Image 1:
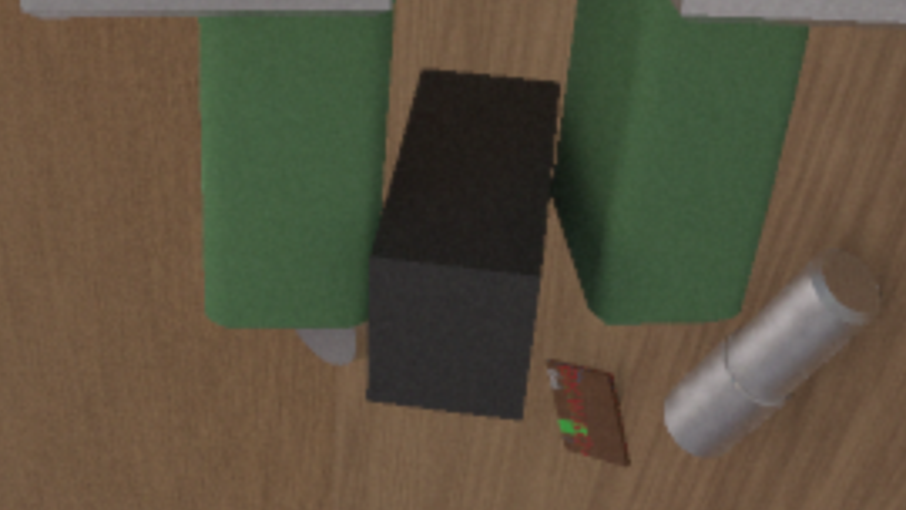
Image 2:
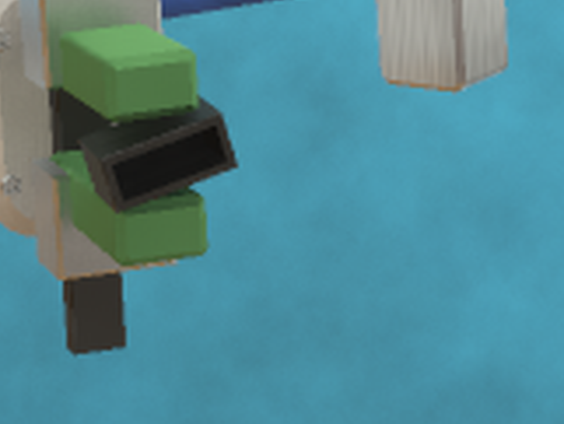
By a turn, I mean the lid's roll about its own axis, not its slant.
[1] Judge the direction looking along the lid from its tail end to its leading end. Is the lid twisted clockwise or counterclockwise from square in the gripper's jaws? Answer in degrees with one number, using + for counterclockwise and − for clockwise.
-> -14

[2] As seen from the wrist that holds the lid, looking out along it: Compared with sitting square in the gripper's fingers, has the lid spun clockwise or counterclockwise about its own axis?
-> Clockwise

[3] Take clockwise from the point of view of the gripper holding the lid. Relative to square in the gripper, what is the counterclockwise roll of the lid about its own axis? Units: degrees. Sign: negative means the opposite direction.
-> -14

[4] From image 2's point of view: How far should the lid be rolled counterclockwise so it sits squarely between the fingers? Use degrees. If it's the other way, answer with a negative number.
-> -14
